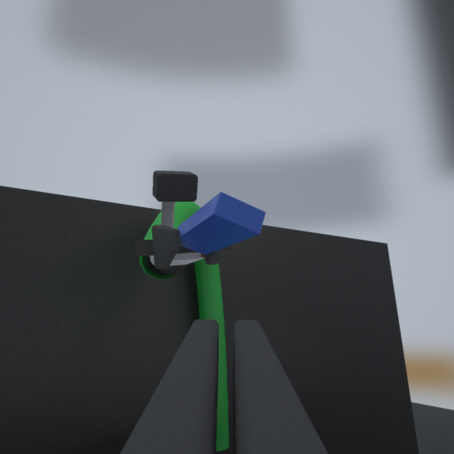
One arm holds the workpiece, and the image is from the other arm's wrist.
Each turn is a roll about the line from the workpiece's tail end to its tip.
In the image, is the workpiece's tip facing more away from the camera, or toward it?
Toward
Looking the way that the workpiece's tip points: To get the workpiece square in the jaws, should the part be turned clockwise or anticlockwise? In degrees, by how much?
25° clockwise
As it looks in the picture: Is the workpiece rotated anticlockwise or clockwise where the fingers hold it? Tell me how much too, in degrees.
25° clockwise
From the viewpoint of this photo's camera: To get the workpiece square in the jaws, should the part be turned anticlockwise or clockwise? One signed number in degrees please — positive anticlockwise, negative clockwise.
25
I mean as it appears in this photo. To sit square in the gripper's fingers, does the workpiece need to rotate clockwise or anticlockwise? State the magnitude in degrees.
25° anticlockwise
